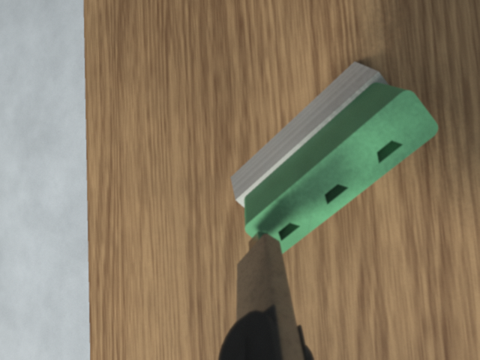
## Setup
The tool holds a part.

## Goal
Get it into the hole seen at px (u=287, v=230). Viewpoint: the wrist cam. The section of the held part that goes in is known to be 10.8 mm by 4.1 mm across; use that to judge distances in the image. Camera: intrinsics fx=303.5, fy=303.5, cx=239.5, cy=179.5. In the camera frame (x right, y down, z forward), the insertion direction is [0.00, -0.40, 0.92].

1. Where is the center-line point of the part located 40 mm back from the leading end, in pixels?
(262, 308)
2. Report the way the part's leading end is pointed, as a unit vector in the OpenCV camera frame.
[0.00, -0.40, 0.92]
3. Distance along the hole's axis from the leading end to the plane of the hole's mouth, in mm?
7 mm
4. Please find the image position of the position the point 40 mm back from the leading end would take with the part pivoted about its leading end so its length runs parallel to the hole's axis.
(262, 308)
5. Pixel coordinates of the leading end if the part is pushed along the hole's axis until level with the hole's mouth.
(255, 229)
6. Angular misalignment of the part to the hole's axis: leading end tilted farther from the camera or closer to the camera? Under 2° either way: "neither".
neither
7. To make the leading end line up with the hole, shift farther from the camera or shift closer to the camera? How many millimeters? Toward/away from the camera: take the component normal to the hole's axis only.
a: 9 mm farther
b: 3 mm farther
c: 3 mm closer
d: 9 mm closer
b
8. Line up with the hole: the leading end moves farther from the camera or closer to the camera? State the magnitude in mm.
farther, 3 mm
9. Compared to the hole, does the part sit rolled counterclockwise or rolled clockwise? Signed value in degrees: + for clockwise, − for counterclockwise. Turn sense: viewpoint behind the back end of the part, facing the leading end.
-9
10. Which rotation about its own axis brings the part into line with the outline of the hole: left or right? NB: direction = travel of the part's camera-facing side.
right
